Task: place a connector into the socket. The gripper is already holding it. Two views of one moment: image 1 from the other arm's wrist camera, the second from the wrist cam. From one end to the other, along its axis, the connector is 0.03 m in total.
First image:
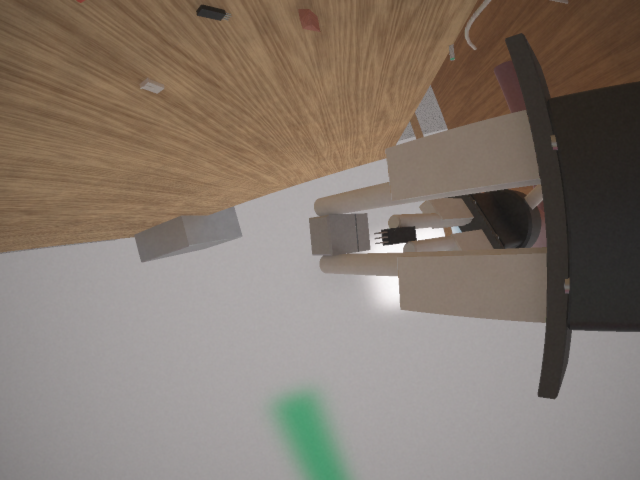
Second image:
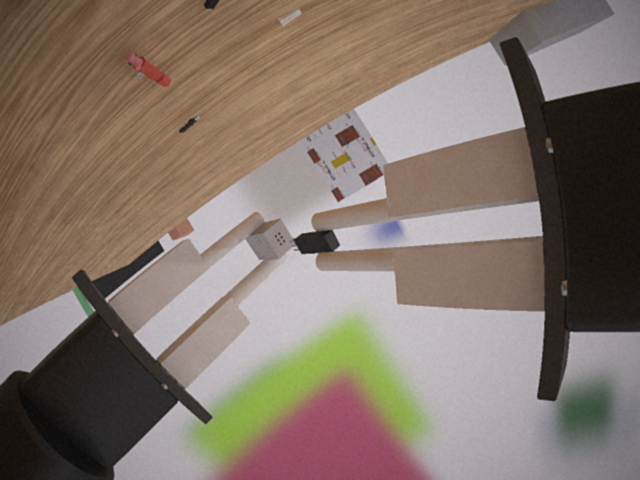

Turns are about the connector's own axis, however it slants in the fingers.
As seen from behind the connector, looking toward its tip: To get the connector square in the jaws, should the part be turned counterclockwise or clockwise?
Clockwise
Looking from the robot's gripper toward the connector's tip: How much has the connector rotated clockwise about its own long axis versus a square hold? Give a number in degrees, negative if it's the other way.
-28
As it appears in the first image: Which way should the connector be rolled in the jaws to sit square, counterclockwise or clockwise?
Counterclockwise
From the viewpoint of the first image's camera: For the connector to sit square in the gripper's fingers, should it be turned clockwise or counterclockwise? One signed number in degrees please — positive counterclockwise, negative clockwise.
28
